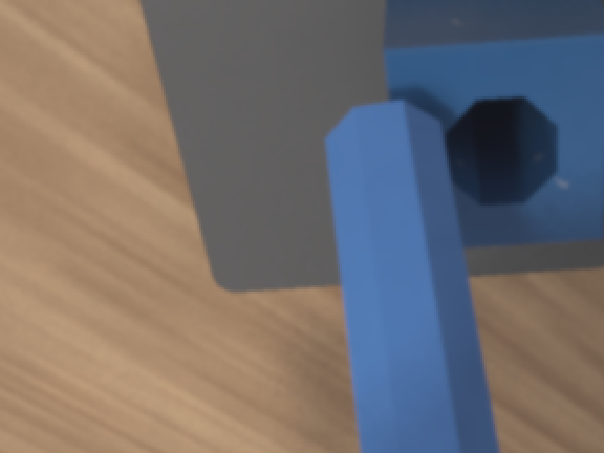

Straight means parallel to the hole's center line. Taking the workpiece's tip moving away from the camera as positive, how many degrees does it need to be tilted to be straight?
20°
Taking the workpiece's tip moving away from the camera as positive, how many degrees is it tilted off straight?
-20°
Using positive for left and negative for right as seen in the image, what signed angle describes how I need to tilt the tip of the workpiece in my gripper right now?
-6°
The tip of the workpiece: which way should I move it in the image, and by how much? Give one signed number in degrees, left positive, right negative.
-6°
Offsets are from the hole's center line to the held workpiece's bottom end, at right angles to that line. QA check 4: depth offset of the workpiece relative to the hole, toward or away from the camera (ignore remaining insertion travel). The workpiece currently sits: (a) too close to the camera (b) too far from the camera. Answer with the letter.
a
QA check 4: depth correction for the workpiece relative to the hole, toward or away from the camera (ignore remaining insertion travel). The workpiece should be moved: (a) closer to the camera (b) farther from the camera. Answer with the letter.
b
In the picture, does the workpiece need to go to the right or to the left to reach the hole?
It needs to go to the right.
